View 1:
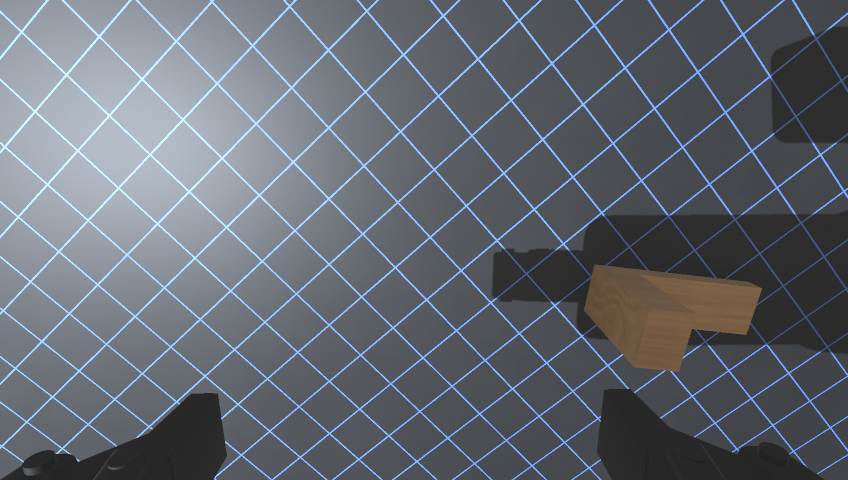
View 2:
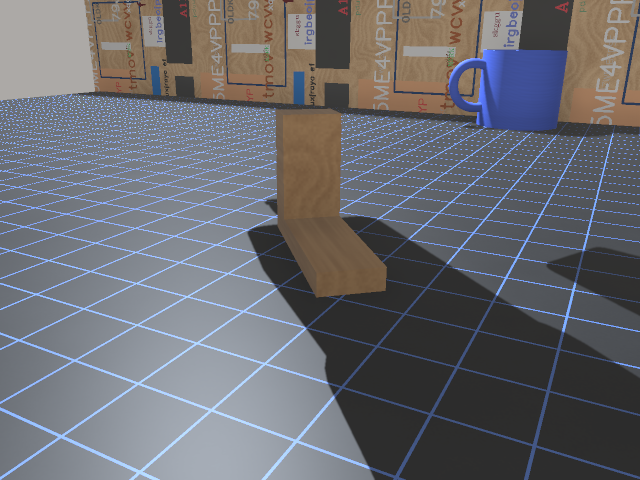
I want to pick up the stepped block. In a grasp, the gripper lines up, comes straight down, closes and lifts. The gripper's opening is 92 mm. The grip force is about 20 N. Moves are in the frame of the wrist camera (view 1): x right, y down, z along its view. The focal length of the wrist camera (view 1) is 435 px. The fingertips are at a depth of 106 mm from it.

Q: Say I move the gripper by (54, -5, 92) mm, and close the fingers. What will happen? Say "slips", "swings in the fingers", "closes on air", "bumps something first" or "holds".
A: bumps something first

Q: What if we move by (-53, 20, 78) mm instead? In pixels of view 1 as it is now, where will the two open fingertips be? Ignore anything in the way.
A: (182, 394) and (400, 391)

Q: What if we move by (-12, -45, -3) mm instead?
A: (166, 241) and (555, 238)

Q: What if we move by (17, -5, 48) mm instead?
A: (332, 352) and (592, 349)

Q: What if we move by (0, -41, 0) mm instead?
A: (222, 257) and (600, 255)

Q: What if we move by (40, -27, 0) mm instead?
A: (389, 313) and (764, 310)

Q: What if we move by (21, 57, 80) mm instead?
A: (359, 477) and (573, 474)

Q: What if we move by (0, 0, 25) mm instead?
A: (261, 389) and (566, 386)

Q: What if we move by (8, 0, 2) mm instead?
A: (257, 422) and (627, 418)
